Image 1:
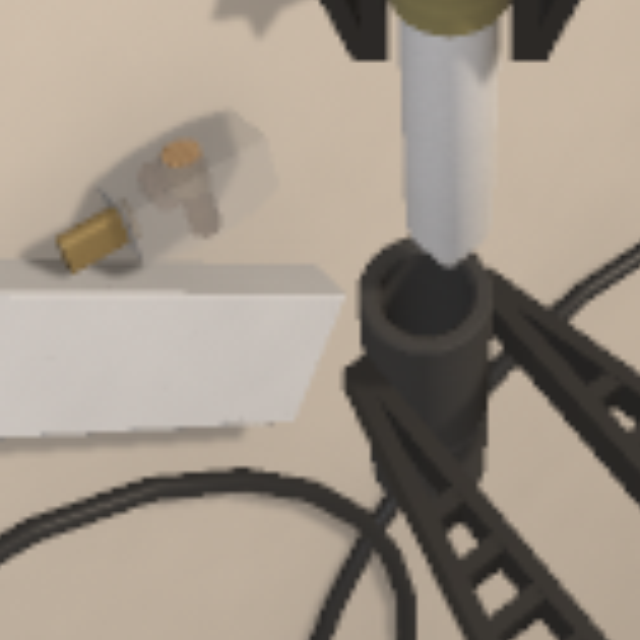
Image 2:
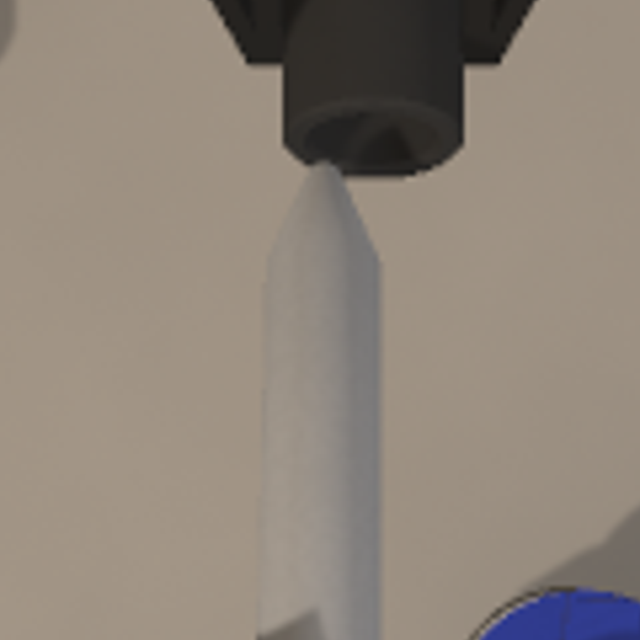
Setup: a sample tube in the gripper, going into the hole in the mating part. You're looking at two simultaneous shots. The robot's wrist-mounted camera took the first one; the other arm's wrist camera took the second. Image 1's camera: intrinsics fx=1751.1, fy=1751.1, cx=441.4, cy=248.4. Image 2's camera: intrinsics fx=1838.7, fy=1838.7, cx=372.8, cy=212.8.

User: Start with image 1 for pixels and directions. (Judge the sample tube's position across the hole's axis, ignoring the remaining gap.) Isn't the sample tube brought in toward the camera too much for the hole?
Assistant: No
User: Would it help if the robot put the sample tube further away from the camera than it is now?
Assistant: No
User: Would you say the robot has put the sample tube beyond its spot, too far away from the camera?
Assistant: Yes
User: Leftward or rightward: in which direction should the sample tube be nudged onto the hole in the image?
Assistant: Leftward
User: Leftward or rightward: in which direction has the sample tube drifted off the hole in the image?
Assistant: Rightward
